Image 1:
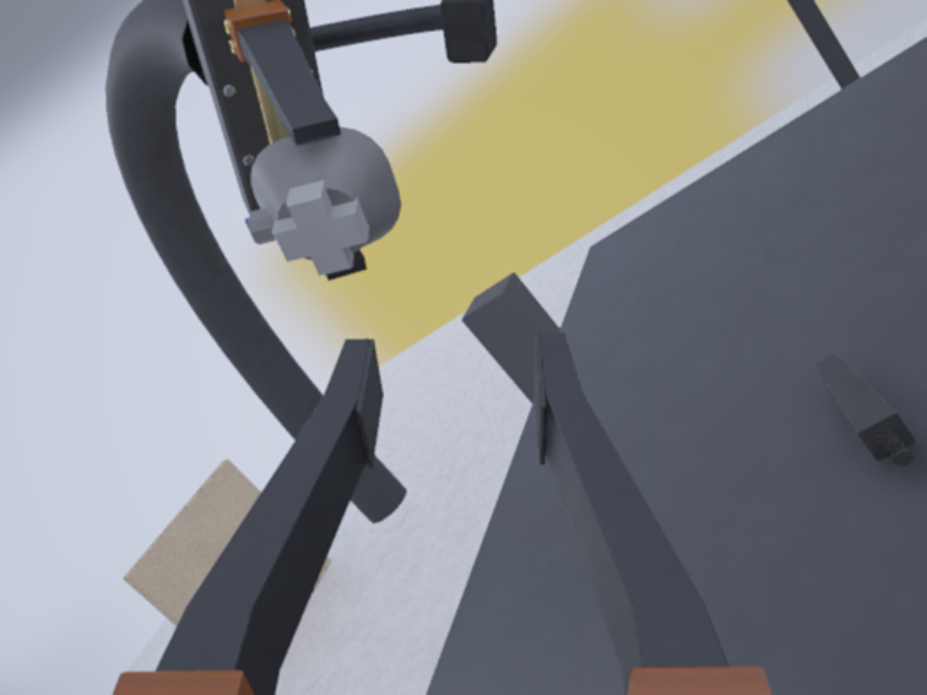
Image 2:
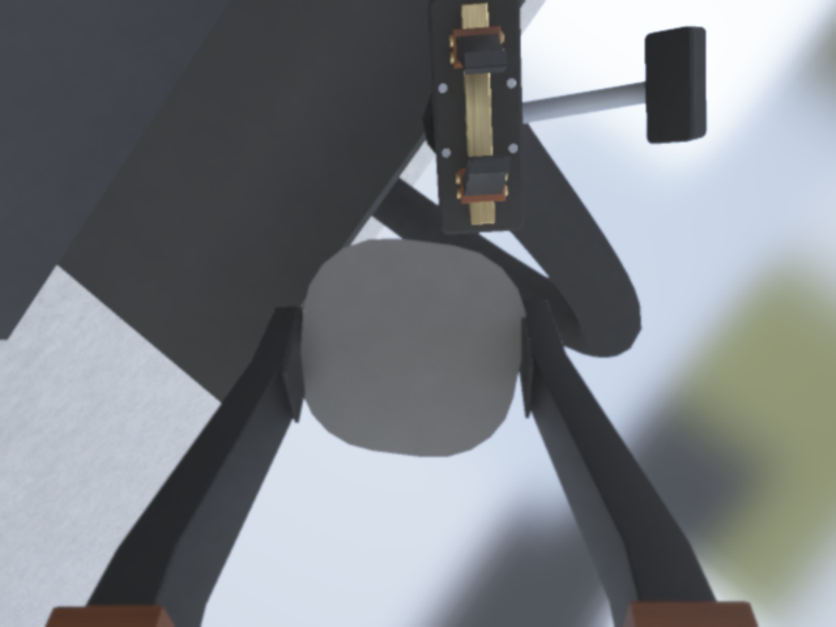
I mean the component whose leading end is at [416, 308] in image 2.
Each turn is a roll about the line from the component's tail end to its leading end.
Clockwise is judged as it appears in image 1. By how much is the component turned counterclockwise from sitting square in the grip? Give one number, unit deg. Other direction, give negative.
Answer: 10
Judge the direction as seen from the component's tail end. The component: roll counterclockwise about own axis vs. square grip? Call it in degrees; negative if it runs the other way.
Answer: -10
